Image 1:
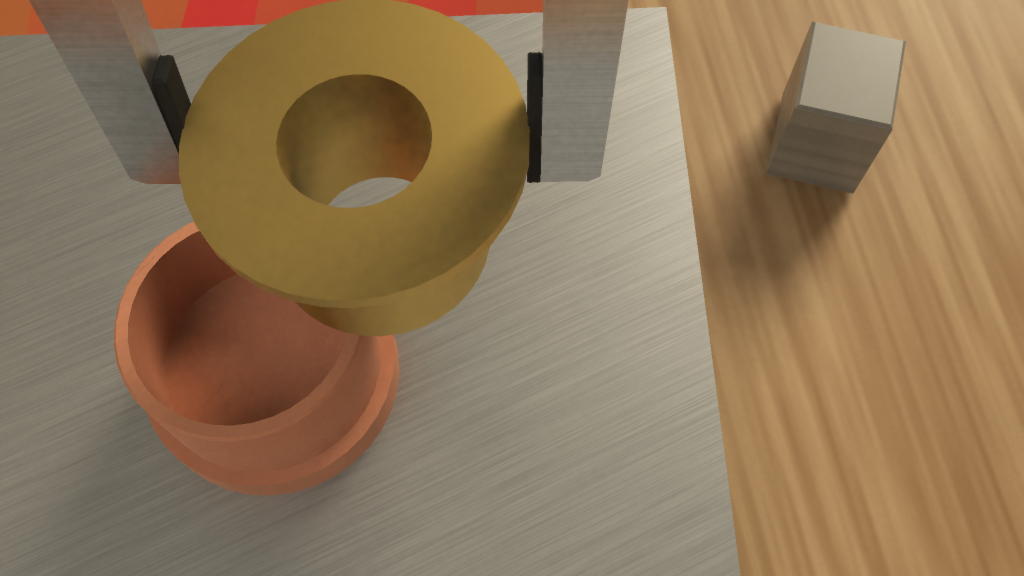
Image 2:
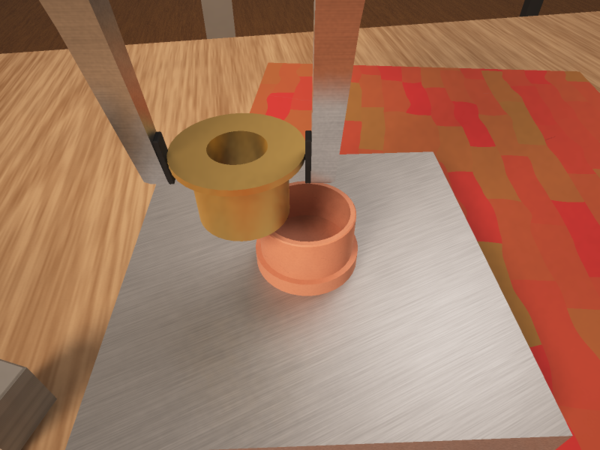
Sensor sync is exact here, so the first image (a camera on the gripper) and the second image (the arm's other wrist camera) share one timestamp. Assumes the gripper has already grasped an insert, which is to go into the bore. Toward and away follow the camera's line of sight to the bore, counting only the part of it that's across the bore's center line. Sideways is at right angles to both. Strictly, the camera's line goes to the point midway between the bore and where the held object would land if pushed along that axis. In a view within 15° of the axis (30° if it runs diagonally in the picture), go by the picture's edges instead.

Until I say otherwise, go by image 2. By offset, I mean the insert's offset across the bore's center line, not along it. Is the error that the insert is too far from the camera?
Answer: No
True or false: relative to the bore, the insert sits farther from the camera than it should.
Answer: False
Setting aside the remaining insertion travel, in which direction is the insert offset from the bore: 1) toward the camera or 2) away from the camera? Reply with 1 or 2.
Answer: 1
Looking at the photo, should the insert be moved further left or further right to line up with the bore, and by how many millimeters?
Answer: Further right, 20.2 mm
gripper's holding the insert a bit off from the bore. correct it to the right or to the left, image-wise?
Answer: to the right
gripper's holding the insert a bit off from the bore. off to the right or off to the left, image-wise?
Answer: to the left
